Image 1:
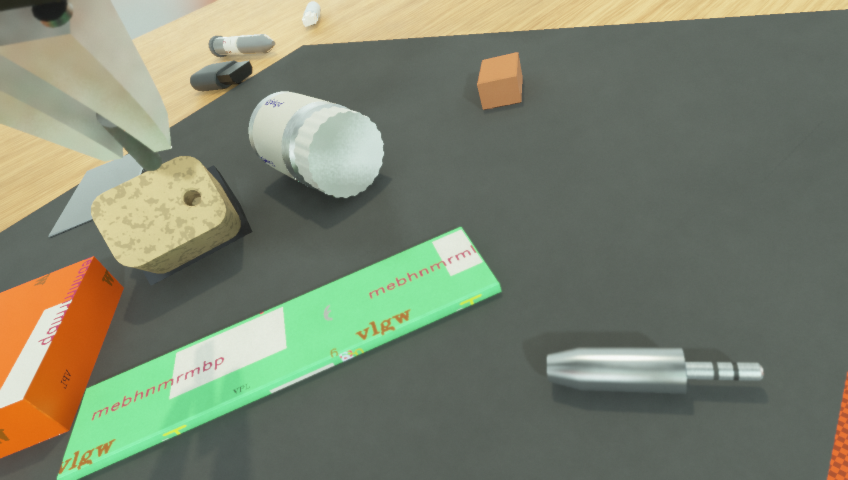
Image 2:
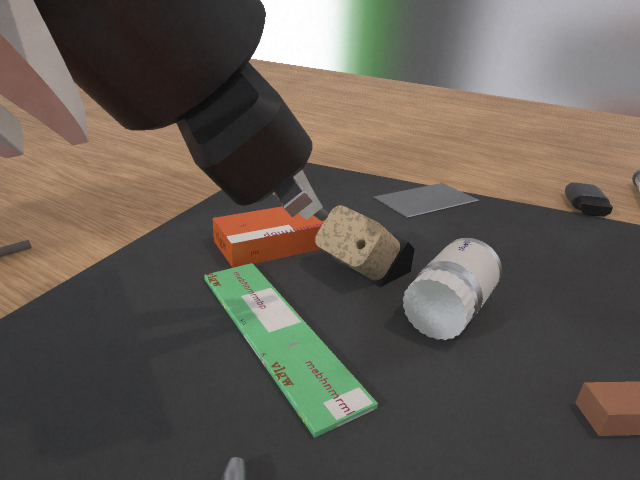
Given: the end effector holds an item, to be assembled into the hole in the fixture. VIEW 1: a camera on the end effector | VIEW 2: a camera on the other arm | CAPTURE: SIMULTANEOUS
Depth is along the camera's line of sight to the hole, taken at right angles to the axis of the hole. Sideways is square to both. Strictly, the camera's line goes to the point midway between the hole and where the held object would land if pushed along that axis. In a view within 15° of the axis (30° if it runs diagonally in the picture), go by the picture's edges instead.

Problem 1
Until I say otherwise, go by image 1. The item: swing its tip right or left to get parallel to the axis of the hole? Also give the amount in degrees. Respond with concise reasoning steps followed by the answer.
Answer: Tip at (151, 161)
20 mm back along its center line: (127, 134)
If it were straight, that would be at (119, 135)
The difference has a component of 7.5 px right
At about 4.44 px/mm, that's 7.5 / 4.44 = 1.7 mm
Its rear end leans asin(1.7 / 20) = 5° that way, so its tip points left
Answer: 5 degrees right

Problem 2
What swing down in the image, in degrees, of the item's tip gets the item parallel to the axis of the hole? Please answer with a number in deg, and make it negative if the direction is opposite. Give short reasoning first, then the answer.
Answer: Tip at (151, 161)
20 mm back along its center line: (127, 134)
If it were straight, that would be at (119, 135)
The difference has a component of 1.9 px up in the image
At about 3.94 px/mm, that's 1.9 / 3.94 = 0.5 mm
Its rear end leans asin(0.5 / 20) = 1° that way, so its tip points down in the image
Answer: -1
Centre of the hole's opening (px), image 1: (191, 197)
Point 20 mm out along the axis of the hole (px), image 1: (173, 182)
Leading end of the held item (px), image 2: (323, 215)
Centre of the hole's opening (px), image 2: (360, 243)
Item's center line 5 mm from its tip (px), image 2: (318, 212)
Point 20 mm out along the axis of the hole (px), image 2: (343, 230)
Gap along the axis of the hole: 42.8 mm
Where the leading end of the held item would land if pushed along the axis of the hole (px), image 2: (361, 245)
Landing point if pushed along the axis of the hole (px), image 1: (195, 197)
